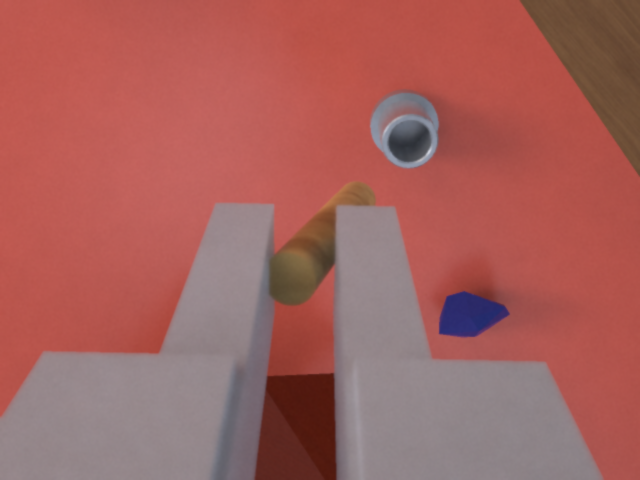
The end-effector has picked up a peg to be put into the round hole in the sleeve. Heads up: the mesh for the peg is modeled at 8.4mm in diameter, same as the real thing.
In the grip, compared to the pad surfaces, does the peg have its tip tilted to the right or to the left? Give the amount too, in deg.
right, 14°
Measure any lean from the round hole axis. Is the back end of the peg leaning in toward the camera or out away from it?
toward
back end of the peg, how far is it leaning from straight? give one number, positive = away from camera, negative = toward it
-12°
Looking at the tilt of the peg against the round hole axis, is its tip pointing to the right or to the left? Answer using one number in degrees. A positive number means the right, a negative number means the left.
11
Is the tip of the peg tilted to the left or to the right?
The tip is tilted to the right.
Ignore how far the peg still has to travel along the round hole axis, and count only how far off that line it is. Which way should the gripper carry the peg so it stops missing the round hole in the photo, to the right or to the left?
It should carry it to the right.
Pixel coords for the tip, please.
[356, 200]
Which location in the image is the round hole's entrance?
[410, 142]
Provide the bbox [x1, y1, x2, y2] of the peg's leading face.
[338, 181, 375, 218]
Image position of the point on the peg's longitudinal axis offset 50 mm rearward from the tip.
[294, 273]
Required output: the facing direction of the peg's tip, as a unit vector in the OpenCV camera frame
[0.24, -0.28, 0.93]
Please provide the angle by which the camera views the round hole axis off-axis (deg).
19°
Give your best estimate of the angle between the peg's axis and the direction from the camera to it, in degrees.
17°
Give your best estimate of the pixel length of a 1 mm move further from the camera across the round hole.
3.6
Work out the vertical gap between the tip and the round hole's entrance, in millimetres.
33 mm
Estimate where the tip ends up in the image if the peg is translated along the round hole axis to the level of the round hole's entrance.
[351, 151]
